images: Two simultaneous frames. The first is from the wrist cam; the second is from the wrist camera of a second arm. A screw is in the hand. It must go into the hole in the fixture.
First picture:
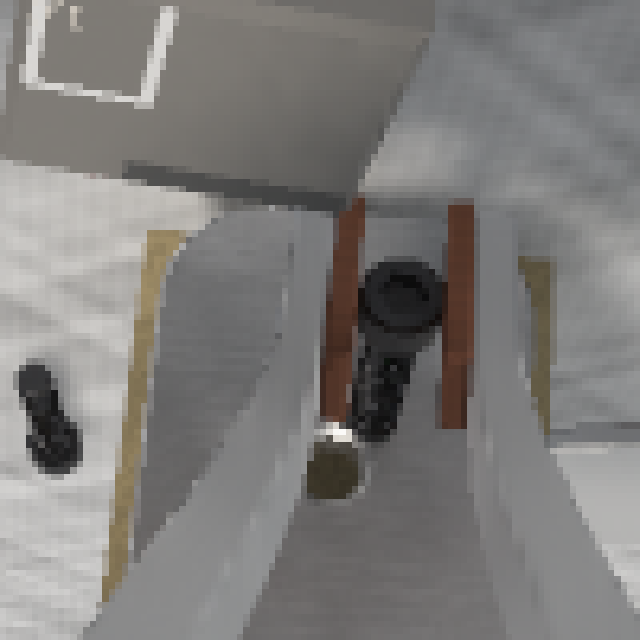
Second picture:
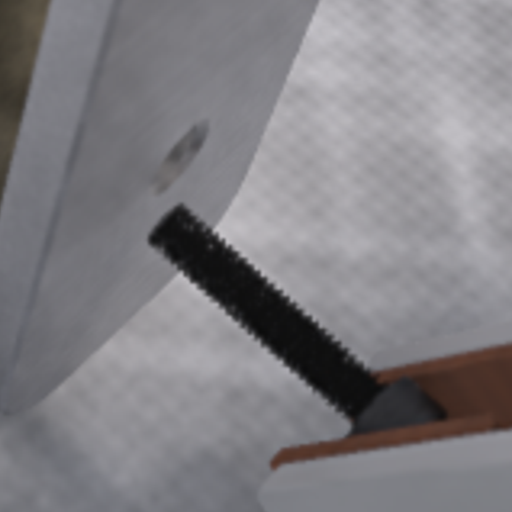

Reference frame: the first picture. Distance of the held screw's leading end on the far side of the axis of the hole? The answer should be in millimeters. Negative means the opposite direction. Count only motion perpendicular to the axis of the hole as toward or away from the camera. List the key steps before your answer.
The first picture: tip at (371, 423), hole at (330, 465)
The second picture: tip at (165, 222), hole at (179, 158)
Let g be the gap along the axis, d the offset away from the first picture's camera, and s the offset to the right in the first picture
s ≈ 2.8 mm
In the first picture it looks 3.6 mm out along the axis: 0.34 g + 0.94 d - 0.02 s = 3.6
In the second picture it looks 1.9 mm out along the axis: 0.97 g + 0.19 d - 0.16 s = 1.9
Solving: g = 1.8 mm, d = 3.2 mm
Final answer: 3.2
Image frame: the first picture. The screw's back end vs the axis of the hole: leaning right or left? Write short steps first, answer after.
Tip at (371, 423)
20 mm back along its center line: (400, 308)
If it were straight, that would be at (383, 322)
The difference has a component of 15.5 px right
At about 14.17 px/mm, that's 15.5 / 14.17 = 1.1 mm
Its back end leans asin(1.1 / 20) = 3° that way, so its tip points left
Final answer: right
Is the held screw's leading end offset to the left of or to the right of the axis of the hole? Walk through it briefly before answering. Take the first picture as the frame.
Tip at (371, 423), hole at (330, 465)
Gap along the axis ≈ 1.8 mm
Pushed straight in, it lands at (370, 431)
Its miss has a component of 35.6 px right
Scale that way ≈ 12.6 px/mm
Offset = 35.6 / 12.6 = 2.8 mm
Final answer: right
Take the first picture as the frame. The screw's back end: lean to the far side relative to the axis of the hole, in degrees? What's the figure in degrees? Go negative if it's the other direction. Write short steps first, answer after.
Tip at (371, 423)
20 mm back along its center line: (400, 308)
If it were straight, that would be at (383, 322)
The difference has a component of 15.7 px to the far side
At about 12.84 px/mm, that's 15.7 / 12.84 = 1.2 mm
Its back end leans asin(1.2 / 20) = 3° that way, so its tip points to the near side
Final answer: 3
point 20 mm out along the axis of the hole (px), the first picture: (338, 370)
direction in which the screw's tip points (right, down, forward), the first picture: [-0.08, 0.63, 0.77]
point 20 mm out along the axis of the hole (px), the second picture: (423, 335)
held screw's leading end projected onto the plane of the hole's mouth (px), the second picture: (145, 208)
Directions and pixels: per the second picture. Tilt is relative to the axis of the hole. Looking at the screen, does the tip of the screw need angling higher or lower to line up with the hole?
Lower
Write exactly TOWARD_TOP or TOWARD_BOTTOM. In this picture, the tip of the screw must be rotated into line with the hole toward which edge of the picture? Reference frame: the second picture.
TOWARD_BOTTOM
